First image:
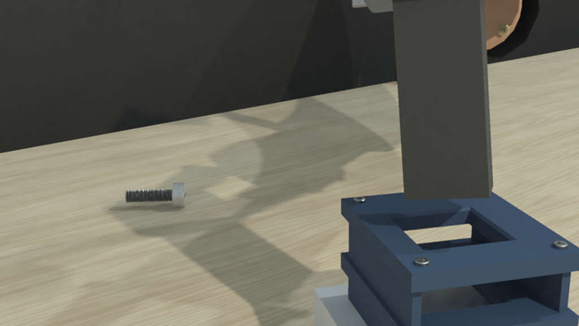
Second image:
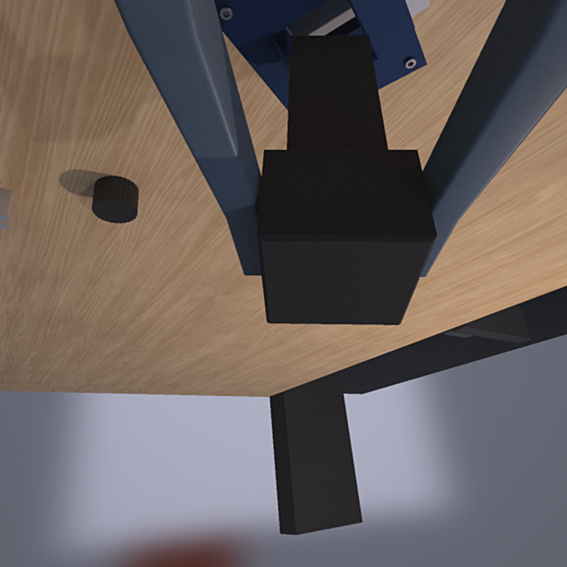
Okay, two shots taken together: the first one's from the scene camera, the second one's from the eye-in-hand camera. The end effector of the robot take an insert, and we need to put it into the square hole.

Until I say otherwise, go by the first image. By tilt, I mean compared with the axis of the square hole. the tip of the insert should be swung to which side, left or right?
left

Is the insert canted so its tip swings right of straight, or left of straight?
Right

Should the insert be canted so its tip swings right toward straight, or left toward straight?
Left

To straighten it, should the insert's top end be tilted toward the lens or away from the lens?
Toward the lens, 11 degrees.
